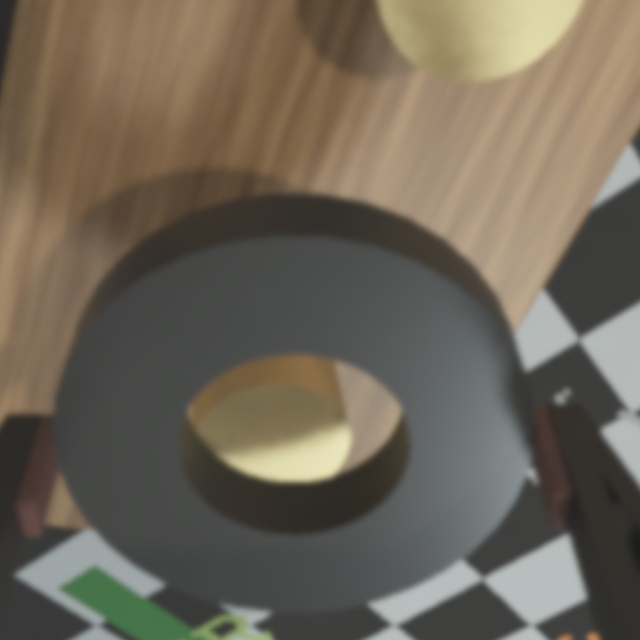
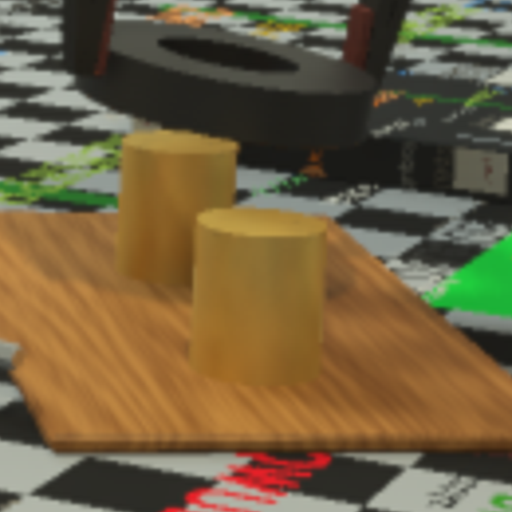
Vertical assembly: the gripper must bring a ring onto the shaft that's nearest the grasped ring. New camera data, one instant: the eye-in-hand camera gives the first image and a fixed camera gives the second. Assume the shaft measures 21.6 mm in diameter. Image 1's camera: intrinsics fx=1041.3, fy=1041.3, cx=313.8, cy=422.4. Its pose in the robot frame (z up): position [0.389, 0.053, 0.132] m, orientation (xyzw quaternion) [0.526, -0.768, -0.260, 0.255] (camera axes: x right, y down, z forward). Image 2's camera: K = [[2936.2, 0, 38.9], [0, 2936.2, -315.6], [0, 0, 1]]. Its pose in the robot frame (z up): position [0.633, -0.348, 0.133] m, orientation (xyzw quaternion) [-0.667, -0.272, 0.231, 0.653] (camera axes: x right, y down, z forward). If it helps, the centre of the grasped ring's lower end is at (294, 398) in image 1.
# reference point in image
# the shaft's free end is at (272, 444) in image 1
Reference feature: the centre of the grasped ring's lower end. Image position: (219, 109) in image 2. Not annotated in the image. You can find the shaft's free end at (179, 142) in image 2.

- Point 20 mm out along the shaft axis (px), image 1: (286, 555)
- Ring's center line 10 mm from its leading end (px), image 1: (294, 451)
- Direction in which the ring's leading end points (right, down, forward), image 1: [-0.02, -0.61, 0.79]
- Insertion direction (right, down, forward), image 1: [-0.12, -0.67, 0.74]
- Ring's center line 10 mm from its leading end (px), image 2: (228, 55)
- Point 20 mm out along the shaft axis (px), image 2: (184, 35)
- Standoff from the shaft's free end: 9.3 mm
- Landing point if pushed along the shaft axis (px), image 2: (216, 160)
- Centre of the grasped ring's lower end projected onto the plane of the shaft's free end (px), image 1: (287, 351)

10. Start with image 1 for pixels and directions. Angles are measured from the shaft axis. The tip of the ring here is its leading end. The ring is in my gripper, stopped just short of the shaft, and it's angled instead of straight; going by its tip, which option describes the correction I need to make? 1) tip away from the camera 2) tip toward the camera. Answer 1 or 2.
2

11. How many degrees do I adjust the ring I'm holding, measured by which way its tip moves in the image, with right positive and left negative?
-5°

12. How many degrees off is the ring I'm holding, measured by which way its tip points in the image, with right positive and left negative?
5°

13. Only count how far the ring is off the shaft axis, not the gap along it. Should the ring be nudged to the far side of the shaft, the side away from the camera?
Yes

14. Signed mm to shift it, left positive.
3.7 mm

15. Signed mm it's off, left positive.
-3.7 mm
